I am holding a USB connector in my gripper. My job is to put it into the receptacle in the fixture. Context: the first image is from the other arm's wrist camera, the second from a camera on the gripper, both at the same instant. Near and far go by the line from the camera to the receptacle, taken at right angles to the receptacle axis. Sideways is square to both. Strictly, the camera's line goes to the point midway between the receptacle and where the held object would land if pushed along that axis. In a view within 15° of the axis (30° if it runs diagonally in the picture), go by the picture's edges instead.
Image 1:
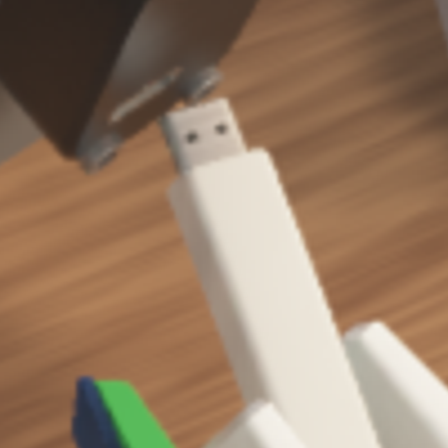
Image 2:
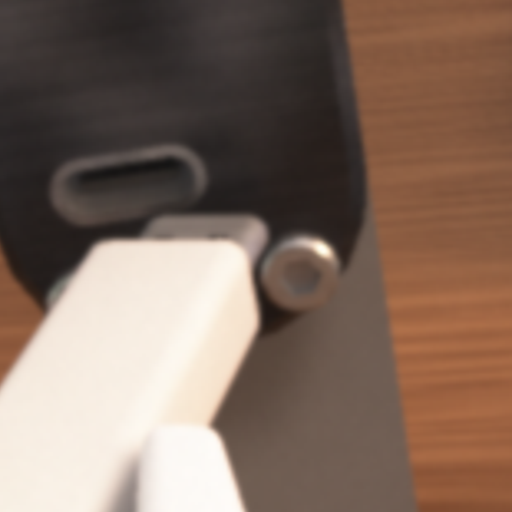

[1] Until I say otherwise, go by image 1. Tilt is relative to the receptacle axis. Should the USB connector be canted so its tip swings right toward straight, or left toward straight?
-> Left

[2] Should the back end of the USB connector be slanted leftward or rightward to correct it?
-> It should be slanted rightward.

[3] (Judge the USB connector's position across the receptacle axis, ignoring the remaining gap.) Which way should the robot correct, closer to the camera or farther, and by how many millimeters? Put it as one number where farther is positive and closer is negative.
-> -4.9 mm

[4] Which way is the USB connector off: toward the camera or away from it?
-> Away from the camera, 4.9 mm.

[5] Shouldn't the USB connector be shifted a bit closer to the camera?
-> Yes

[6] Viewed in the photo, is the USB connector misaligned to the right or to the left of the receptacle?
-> Right
